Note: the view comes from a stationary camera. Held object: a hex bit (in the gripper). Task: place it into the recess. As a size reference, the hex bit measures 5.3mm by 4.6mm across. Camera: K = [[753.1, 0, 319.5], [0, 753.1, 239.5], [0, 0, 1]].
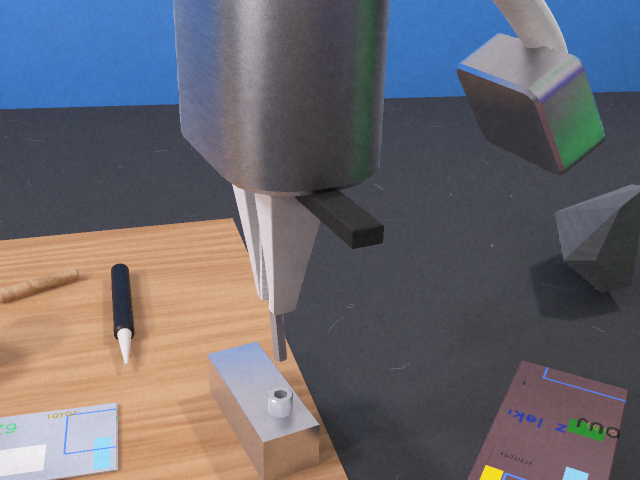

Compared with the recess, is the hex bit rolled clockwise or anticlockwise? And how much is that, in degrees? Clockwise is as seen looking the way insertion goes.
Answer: Unclear from this view: probably between 7 deg clockwise and 21 deg anticlockwise. I'd look again from closer, or from another side.

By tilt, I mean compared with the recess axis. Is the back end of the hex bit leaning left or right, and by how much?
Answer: Left, 5°

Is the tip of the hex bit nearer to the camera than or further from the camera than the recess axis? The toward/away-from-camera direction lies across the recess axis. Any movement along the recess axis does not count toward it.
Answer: Nearer

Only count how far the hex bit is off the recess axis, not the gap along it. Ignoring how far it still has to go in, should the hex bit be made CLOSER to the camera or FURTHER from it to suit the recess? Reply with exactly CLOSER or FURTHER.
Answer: FURTHER

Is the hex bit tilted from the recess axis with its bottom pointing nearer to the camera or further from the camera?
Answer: Nearer

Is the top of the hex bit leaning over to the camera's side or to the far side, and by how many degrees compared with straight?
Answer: To the far side, 10 degrees.

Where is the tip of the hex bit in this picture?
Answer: (280, 359)

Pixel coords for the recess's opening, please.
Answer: (280, 394)

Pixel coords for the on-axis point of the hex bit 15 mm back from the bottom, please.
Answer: (277, 322)

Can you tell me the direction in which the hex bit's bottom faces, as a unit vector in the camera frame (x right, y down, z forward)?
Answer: [0.07, 0.96, 0.29]

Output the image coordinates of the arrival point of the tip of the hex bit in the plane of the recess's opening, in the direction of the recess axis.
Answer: (280, 396)
